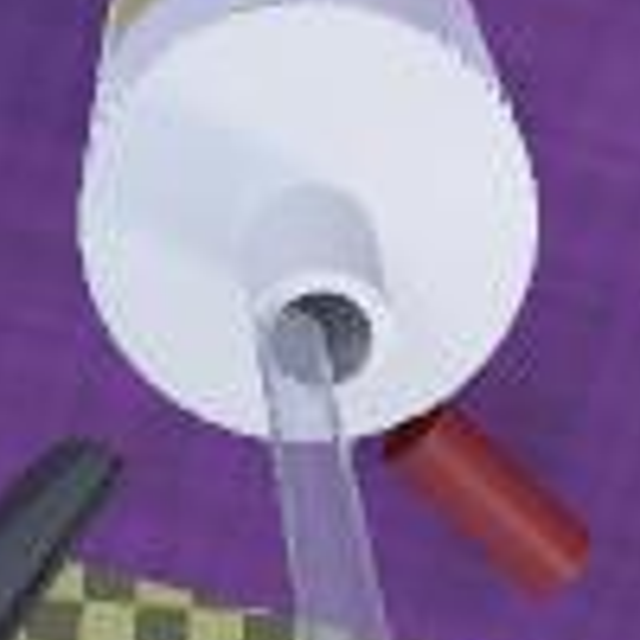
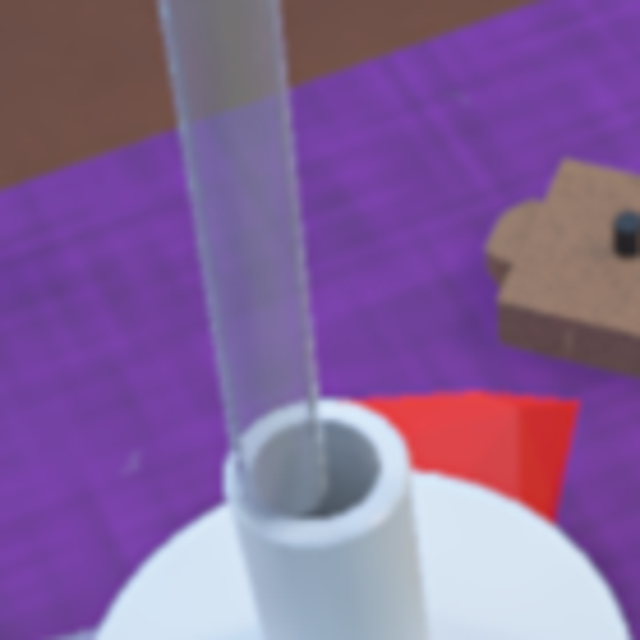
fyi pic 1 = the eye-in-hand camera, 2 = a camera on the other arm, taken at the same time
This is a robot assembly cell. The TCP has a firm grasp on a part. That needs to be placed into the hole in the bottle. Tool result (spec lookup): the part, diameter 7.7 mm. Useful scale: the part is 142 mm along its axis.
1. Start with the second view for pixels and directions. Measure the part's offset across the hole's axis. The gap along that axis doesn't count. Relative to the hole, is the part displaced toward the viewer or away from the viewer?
Toward the viewer

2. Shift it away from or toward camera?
Away

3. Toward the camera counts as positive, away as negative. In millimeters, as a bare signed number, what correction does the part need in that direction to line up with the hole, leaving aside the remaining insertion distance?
-1.7

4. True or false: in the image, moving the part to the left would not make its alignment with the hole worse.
False

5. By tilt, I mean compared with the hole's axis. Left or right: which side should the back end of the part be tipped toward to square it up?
Left

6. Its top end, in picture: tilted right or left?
right

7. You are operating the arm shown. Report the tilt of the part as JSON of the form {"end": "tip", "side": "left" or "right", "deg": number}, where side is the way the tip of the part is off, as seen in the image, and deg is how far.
{"end": "tip", "side": "left", "deg": 3.0}
